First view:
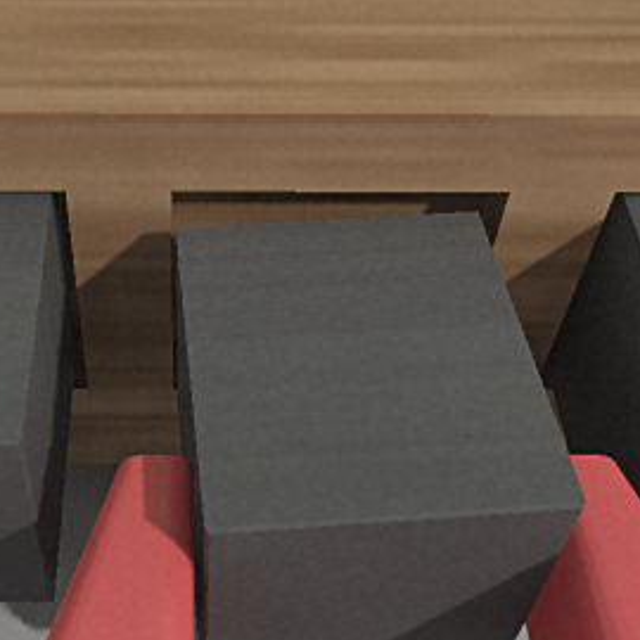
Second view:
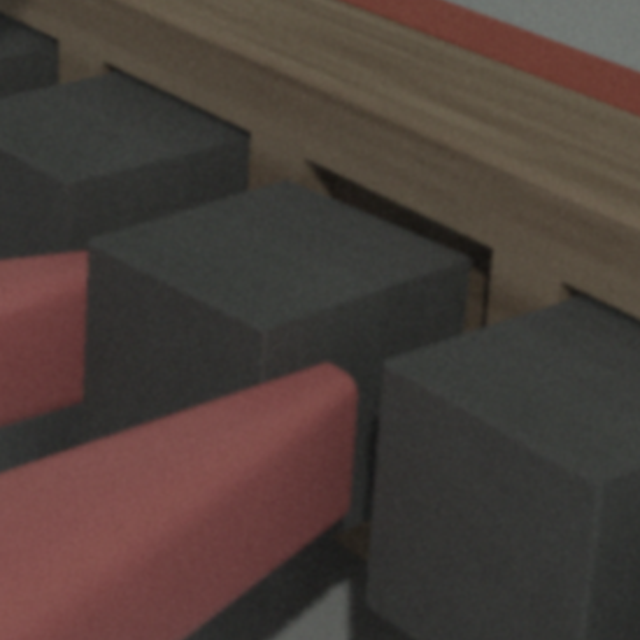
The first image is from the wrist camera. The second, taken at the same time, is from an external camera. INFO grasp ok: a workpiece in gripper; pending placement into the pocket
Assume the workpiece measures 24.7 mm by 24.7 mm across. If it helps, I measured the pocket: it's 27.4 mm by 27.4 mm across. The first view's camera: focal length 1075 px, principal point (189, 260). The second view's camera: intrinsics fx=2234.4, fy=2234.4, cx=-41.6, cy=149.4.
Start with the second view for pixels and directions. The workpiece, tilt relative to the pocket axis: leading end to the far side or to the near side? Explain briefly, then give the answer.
Leading end at (368, 328)
20 mm back along its center line: (223, 381)
If it were straight, that would be at (213, 378)
The difference has a component of 8.7 px to the near side
At about 5.88 px/mm, that's 8.7 / 5.88 = 1.5 mm
Its back end leans asin(1.5 / 20) = 4° that way, so its leading end points to the far side
Final answer: far side

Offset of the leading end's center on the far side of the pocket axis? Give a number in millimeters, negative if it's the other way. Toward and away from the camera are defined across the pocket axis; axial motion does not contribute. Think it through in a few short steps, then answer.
The second view: leading end at (368, 328), pocket at (384, 324)
The first view: leading end at (314, 315), pocket at (324, 300)
Let g be the gap along the axis, d the offset away from the second view's camera, and s the offset downward in the second view
s ≈ -0.1 mm
In the second view it looks 1.7 mm out along the axis: 0.78 g + 0.63 d = 1.7
In the first view it looks -1.0 mm across the axis (right is positive): -0.91 d + 0.42 s = -1.0
Solving: g = 1.3 mm, d = 1.1 mm
Final answer: 1.1
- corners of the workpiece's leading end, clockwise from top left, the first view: (175, 225), (477, 209), (428, 389), (178, 405)
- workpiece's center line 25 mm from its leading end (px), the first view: (367, 574)
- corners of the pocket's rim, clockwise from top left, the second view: (303, 156), (493, 248), (469, 500), (288, 390)
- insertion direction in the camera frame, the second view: [0.84, -0.20, 0.50]
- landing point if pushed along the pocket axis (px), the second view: (377, 325)
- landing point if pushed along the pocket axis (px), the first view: (313, 304)

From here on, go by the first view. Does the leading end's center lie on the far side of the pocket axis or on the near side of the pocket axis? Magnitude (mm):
far side, 0.4 mm

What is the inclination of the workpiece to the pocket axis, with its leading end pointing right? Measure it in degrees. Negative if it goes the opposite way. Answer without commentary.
-5

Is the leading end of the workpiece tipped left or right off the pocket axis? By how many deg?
left, 5 degrees
